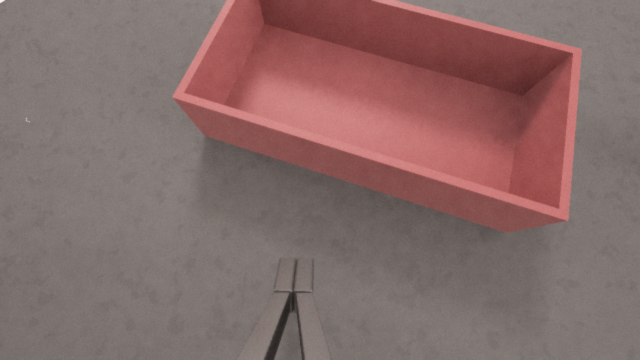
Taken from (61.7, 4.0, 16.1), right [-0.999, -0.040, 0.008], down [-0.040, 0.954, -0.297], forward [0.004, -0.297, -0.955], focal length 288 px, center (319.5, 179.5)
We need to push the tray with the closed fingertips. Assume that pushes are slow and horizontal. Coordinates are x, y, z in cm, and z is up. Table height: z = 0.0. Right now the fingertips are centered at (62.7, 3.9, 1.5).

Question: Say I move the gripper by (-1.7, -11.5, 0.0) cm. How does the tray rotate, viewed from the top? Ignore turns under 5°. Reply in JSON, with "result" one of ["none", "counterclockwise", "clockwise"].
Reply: {"result": "clockwise"}

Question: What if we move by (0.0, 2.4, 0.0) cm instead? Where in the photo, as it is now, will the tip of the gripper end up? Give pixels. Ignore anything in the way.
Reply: (293, 322)

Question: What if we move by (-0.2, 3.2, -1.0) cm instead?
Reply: (297, 337)

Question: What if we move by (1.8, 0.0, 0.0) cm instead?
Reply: (260, 266)
